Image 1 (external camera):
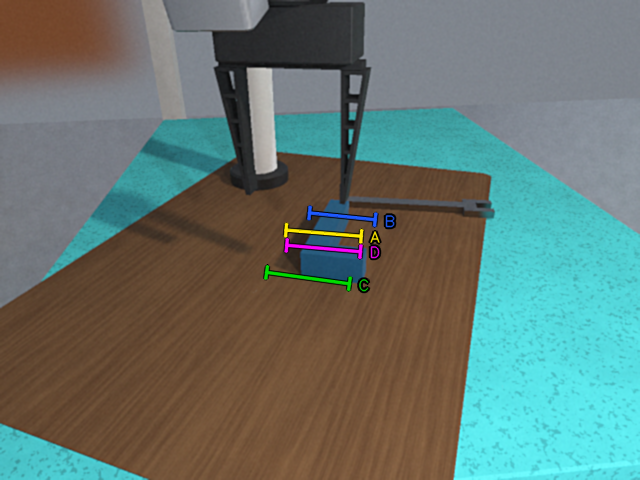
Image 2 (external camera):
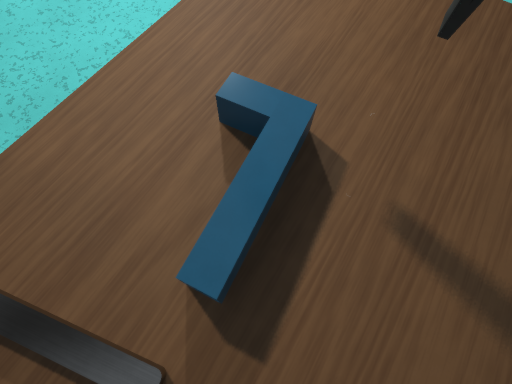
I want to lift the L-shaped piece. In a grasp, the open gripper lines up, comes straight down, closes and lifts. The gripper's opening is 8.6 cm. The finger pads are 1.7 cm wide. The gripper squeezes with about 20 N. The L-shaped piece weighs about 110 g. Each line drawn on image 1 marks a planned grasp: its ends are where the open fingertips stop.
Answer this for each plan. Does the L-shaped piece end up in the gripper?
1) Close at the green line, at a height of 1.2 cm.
No.
